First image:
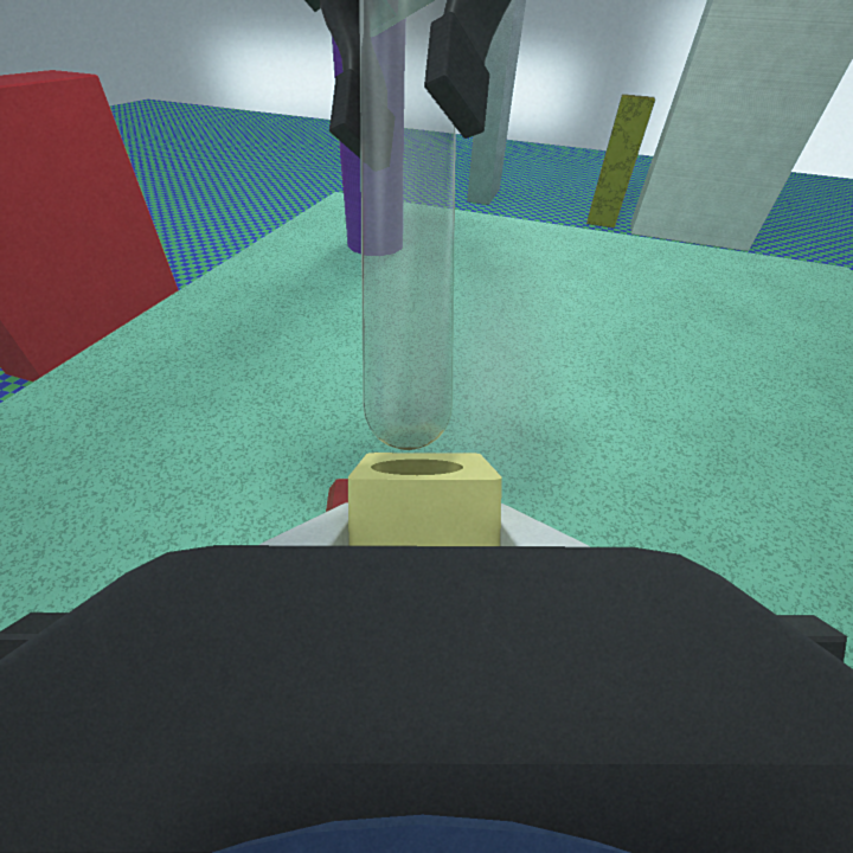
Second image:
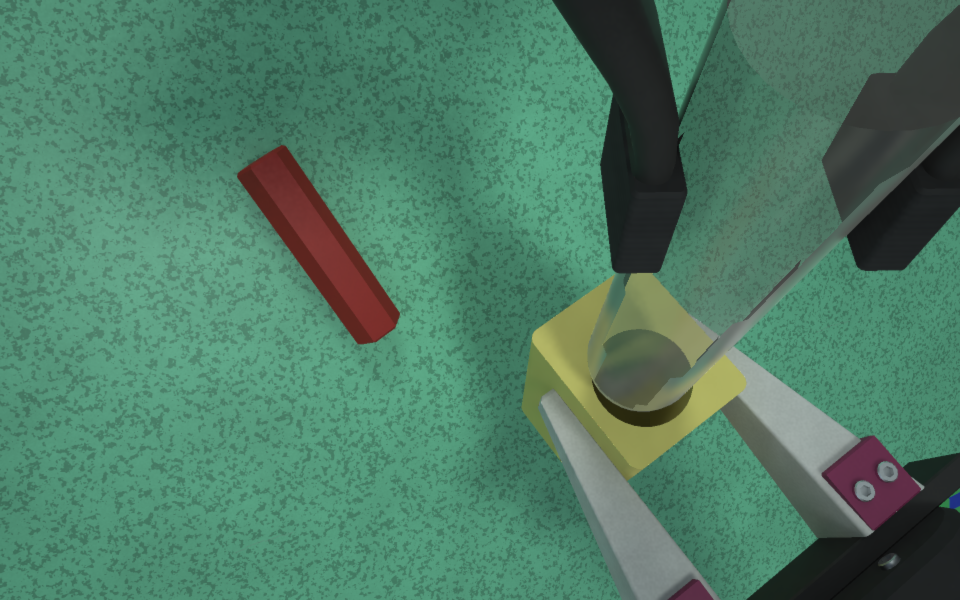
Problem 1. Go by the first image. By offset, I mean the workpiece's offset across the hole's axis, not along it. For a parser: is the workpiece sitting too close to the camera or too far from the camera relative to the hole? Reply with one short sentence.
It is too far from the camera.
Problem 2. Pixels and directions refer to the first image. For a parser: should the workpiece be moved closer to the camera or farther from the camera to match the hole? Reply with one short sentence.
It should be moved closer to the camera.
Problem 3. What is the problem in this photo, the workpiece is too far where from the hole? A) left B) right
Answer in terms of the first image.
A
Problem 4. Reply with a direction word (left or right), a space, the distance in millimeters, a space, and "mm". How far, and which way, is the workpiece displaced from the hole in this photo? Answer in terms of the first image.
left 2.6 mm
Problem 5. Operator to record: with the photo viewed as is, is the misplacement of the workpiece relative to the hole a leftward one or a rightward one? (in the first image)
Leftward
